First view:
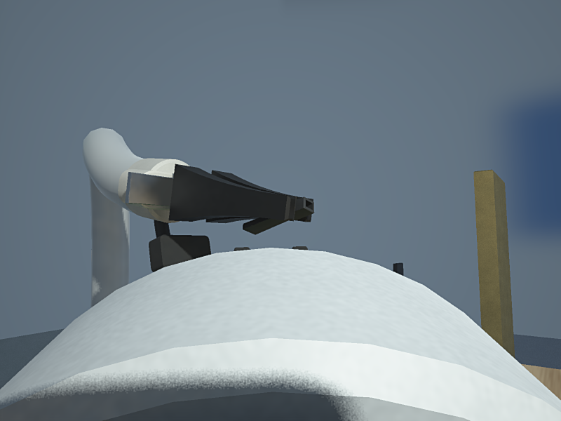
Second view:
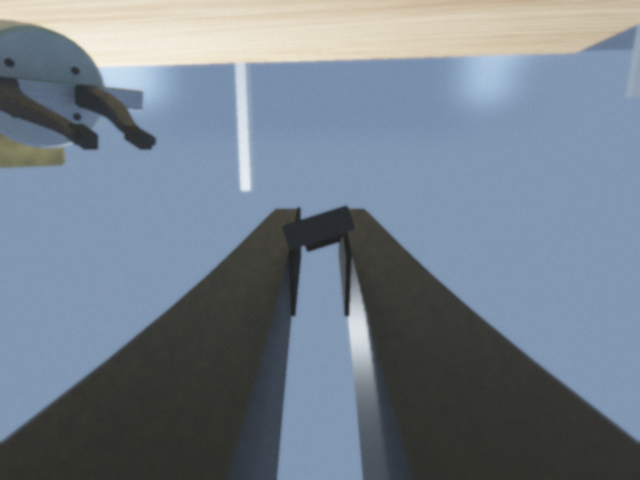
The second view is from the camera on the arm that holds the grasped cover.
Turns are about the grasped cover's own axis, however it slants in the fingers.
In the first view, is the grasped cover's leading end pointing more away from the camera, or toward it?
toward

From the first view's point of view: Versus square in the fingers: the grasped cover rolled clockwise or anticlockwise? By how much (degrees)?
clockwise, 18°

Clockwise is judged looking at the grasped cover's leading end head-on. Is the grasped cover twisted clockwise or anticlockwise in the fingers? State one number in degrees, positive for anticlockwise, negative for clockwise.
-18

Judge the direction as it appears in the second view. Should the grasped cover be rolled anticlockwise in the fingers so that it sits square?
no

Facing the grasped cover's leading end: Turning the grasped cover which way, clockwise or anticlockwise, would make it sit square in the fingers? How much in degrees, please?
anticlockwise, 18°

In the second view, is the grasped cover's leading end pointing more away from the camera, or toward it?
away
